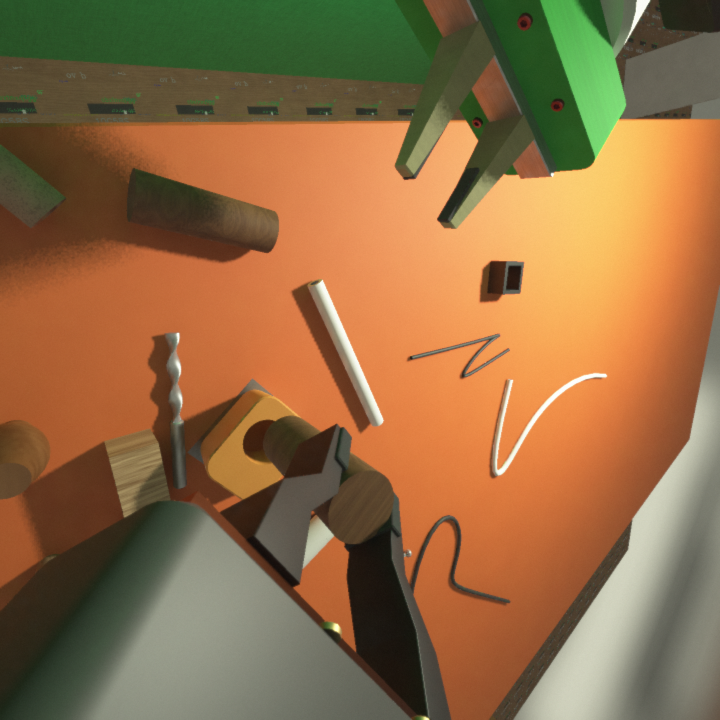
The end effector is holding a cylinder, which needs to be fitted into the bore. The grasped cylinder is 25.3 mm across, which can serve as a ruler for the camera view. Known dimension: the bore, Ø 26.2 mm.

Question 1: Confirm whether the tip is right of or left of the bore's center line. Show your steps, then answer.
Tip at (288, 440), bore at (266, 442)
Gap along the axis ≈ 36.0 mm
Pushed straight in, it lands at (271, 427)
Its miss has a component of 5.3 px right
Scale that way ≈ 1.74 px/mm
Offset = 5.3 / 1.74 = 3.0 mm
=> right
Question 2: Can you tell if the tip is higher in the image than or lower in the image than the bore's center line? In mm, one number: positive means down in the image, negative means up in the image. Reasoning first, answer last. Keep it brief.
Tip at (288, 440), bore at (266, 442)
Gap along the axis ≈ 36.0 mm
Pushed straight in, it lands at (271, 427)
Its miss has a component of 14.1 px up in the image
Scale that way ≈ 1.72 px/mm
Offset = 14.1 / 1.72 = 8.2 mm
=> -8.2
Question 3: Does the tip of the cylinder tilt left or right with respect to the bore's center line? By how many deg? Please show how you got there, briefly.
Tip at (288, 440)
50 mm back along its center line: (332, 479)
If it were straight, that would be at (324, 467)
The difference has a component of 8.4 px right
At about 2.46 px/mm, that's 8.4 / 2.46 = 3.4 mm
Its tail end leans asin(3.4 / 50) = 4° that way, so its tip points left
=> left, 4°
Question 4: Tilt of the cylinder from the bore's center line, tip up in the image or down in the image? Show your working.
Tip at (288, 440)
50 mm back along its center line: (332, 479)
If it were straight, that would be at (324, 467)
The difference has a component of 13.6 px down in the image
At about 2.59 px/mm, that's 13.6 / 2.59 = 5.3 mm
Its tail end leans asin(5.3 / 50) = 6° that way, so its tip points up in the image
=> up
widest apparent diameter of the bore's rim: 48 px
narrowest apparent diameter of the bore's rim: 43 px
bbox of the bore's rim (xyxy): [242, 419, 288, 464]
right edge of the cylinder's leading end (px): (311, 437)
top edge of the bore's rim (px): (265, 419)
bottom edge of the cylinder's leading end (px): (287, 464)
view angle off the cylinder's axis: 27°
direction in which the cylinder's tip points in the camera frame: [-0.50, -0.12, 0.86]
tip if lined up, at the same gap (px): (282, 457)
